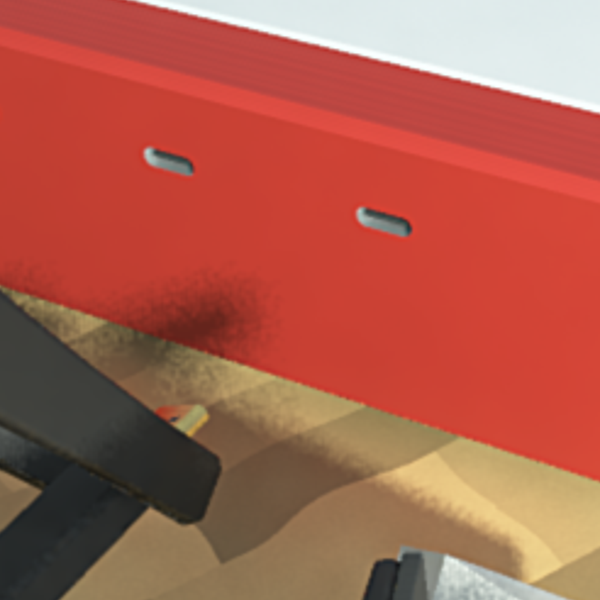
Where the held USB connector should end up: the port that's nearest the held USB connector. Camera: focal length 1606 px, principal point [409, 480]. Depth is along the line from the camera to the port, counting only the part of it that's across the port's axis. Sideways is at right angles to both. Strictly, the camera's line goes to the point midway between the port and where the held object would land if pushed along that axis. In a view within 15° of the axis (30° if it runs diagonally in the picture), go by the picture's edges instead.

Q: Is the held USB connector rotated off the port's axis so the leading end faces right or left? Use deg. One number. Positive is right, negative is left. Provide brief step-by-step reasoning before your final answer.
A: Leading end at [183, 412]
30 mm back along its center line: [29, 565]
If it were straight, that would be at [33, 568]
The difference has a component of 5.1 px left
At about 9.15 px/mm, that's 5.1 / 9.15 = 0.6 mm
Its rear end leans asin(0.6 / 30) = 1° that way, so its leading end points right
Answer: 1
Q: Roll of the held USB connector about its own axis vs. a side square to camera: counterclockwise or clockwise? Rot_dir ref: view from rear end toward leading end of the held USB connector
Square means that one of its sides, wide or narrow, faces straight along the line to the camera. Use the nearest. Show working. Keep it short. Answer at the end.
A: Across its leading end, its midline runs from [179, 404] to [188, 421]
Square to the camera, that would run from [176, 405] to [190, 420]
So it's rolled about 28° clockwise
Answer: clockwise
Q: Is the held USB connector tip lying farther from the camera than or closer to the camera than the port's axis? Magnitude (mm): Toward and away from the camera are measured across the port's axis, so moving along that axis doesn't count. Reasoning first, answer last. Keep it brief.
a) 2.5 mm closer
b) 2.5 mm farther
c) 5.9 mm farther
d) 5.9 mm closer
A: Leading end at [183, 412], port at [384, 222]
Gap along the axis ≈ 52.7 mm
Pushed straight in, it lands at [385, 204]
Its miss has a component of 13.1 px closer to the camera
Scale that way ≈ 5.14 px/mm
Offset = 13.1 / 5.14 = 2.5 mm
Answer: a
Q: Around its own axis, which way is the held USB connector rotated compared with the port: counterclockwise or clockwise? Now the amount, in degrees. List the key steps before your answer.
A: Across its leading end, its midline runs from [179, 404] to [188, 421]
Matched to the port, that would run from [182, 405] to [184, 420]
So it's rolled about 24° counterclockwise
Answer: 24° counterclockwise
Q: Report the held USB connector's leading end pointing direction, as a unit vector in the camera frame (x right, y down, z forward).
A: [0.47, -0.59, 0.66]
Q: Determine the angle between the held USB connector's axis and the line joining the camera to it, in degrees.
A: 53
